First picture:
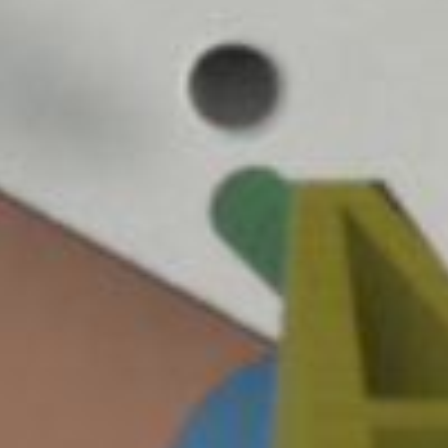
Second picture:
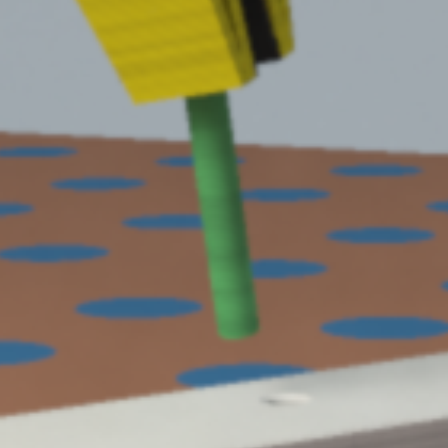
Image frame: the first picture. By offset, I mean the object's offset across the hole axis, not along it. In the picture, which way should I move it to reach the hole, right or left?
left
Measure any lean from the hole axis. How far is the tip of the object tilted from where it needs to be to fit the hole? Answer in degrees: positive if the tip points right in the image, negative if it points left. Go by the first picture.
-14.1°
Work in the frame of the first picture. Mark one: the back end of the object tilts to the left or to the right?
right
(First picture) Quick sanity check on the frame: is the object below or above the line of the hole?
Below
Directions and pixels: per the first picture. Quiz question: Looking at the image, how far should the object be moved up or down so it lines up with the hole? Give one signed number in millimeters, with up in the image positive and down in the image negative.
+5 mm
